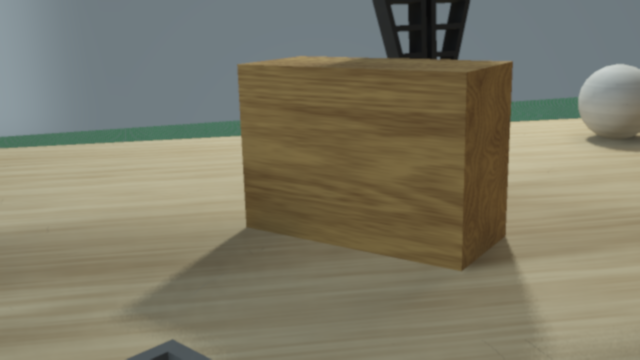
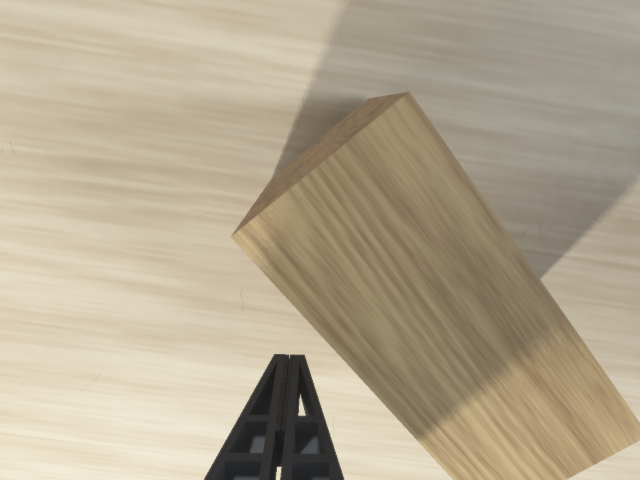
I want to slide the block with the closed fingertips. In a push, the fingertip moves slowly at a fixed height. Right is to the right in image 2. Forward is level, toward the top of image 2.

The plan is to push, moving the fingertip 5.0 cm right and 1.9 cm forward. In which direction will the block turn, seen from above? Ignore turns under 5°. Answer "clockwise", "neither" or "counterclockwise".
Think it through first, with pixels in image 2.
The push goes from (289, 370) to (441, 320).
In image 2, it goes mostly right.
The center of mass is at (420, 280). Projected to the push's height, it's at (416, 272).
The push's line passes below the center of mass.
Pushing right, below the center of mass, turns it counterclockwise.
Answer: counterclockwise
